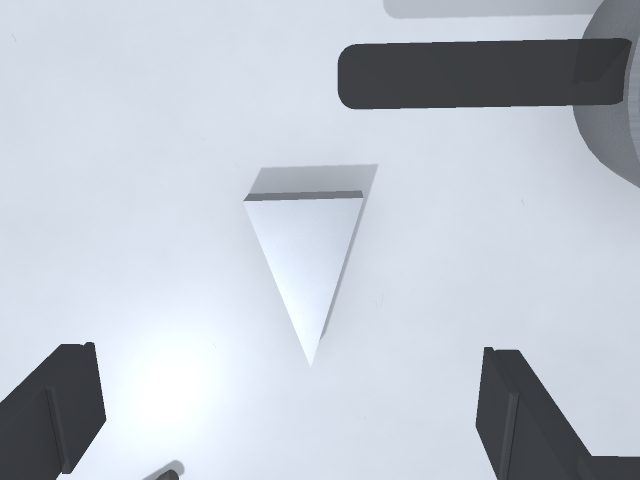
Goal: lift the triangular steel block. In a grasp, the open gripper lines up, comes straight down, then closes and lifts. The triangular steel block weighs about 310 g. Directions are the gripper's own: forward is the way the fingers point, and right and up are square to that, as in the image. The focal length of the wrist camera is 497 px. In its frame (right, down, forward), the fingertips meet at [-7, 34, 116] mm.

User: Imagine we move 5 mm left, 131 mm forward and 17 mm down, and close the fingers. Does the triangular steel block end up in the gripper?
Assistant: Yes.
